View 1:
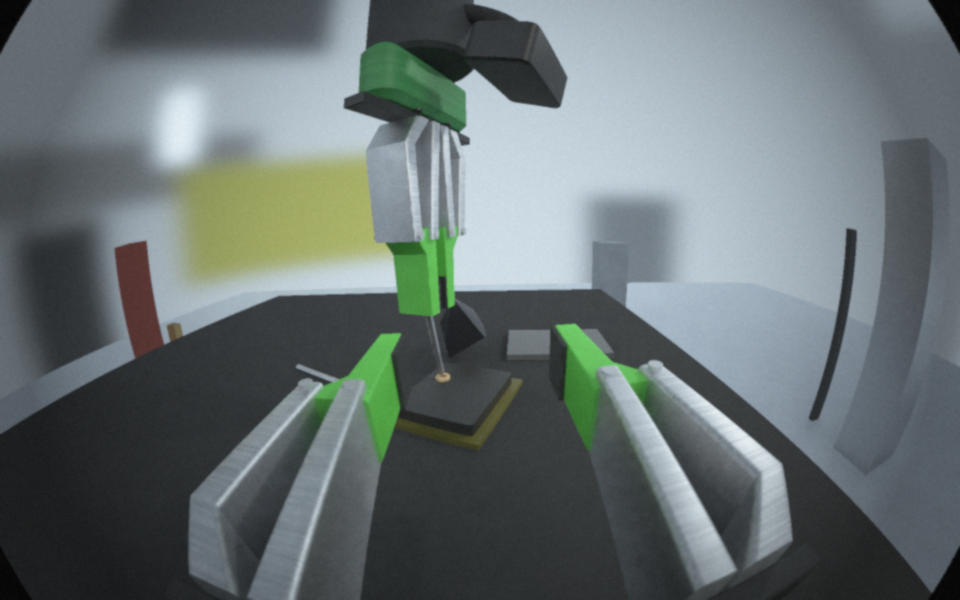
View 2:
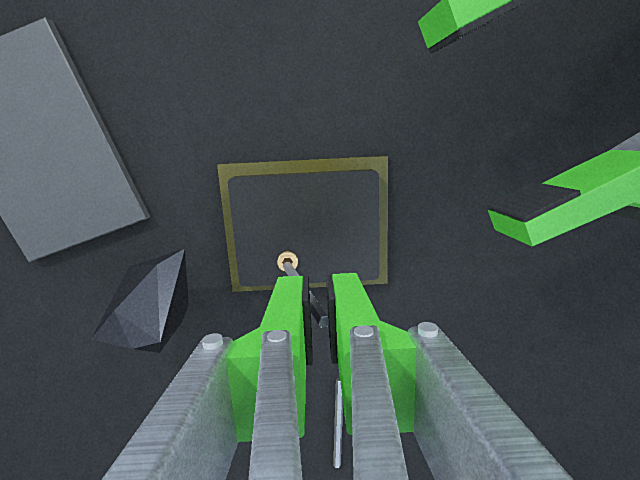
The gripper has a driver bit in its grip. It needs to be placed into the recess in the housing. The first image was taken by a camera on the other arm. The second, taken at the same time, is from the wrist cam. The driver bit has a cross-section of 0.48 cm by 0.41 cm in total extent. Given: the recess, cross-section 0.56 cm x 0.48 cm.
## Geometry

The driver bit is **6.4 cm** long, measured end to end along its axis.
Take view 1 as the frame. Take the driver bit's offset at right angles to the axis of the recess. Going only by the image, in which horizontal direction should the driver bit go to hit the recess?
Rightward

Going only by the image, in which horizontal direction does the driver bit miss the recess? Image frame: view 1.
Leftward

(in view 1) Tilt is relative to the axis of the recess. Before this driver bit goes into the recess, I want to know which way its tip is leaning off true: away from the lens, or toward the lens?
Away from the lens

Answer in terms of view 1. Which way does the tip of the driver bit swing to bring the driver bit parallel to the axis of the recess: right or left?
left
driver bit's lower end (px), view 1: x=441, y=373
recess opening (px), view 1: x=442, y=375
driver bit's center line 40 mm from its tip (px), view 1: x=430, y=324
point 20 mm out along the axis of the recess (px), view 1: x=440, y=349
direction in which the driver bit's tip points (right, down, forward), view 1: [0.11, 0.88, 0.46]
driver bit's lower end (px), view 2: x=287, y=265
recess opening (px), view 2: x=287, y=262
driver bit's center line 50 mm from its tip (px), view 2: x=313, y=306
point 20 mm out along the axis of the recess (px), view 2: x=285, y=277
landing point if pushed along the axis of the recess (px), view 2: x=287, y=264
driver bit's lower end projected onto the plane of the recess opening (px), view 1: x=441, y=375
